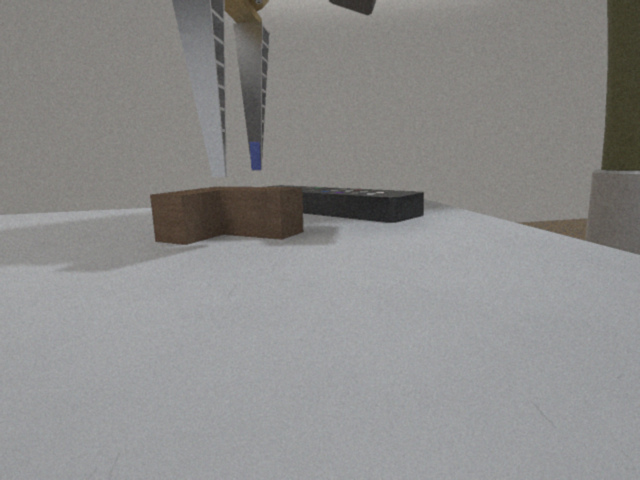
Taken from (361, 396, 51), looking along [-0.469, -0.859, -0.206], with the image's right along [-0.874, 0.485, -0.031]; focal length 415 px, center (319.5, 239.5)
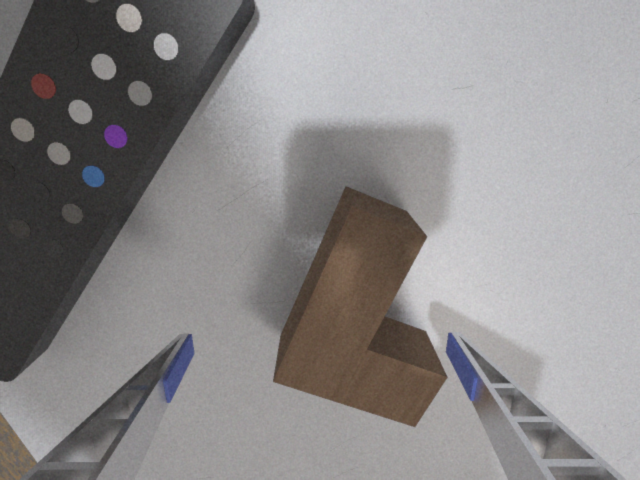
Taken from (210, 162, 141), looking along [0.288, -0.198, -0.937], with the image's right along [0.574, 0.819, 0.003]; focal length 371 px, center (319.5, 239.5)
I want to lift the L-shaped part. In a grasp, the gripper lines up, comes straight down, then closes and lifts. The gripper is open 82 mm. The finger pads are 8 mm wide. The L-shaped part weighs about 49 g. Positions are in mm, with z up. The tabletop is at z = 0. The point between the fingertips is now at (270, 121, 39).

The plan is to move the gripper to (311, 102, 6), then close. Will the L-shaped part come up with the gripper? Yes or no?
No

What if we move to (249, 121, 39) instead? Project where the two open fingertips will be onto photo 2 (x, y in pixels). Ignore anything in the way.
(148, 297) and (414, 295)

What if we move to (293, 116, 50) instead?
(222, 421) and (480, 419)

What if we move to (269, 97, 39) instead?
(138, 375) and (383, 373)
